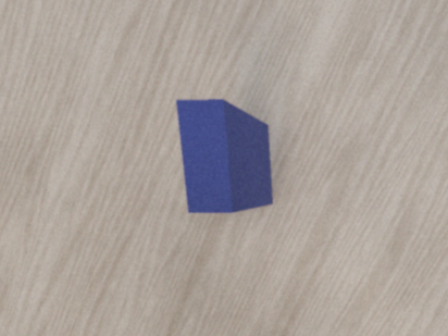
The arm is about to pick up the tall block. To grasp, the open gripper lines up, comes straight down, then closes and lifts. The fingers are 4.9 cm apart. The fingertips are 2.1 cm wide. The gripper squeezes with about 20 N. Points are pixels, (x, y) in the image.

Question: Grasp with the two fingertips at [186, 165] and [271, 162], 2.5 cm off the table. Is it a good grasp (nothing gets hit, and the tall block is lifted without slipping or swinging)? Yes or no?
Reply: Yes
